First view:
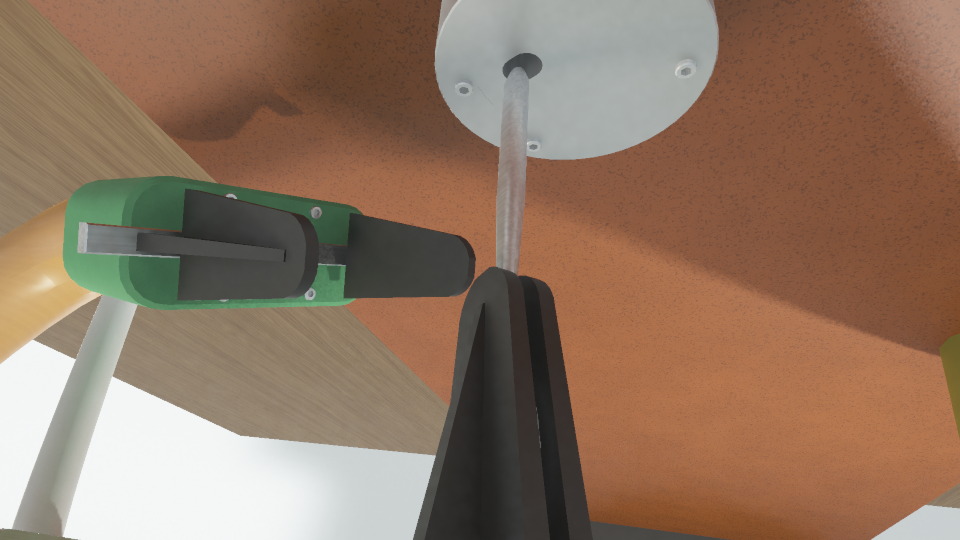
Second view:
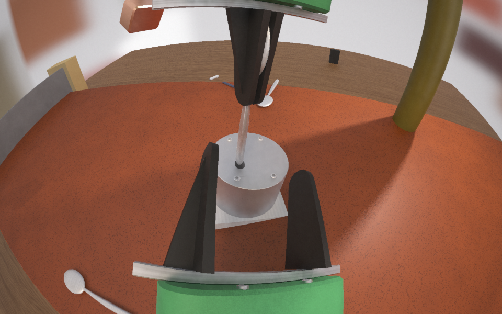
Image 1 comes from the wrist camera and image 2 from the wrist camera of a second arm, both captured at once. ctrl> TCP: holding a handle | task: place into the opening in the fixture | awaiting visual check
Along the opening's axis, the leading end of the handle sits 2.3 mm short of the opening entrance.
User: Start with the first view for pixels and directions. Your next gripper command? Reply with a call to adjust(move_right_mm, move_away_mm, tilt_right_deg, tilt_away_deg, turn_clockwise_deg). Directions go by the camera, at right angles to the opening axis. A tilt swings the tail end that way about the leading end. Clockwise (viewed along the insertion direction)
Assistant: adjust(1.4, 0.4, 0, 0, 19)
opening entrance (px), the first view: (522, 68)
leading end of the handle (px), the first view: (516, 73)
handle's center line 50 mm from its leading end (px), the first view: (508, 235)
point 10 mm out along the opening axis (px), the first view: (521, 96)
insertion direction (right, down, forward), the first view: [0.06, -0.90, 0.42]
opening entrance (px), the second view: (239, 164)
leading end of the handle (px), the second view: (238, 163)
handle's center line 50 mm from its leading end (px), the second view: (245, 115)
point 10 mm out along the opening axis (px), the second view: (240, 156)
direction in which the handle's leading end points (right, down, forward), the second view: [-0.13, 0.71, 0.69]
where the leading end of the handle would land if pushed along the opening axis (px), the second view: (238, 164)
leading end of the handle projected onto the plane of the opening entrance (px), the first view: (517, 67)
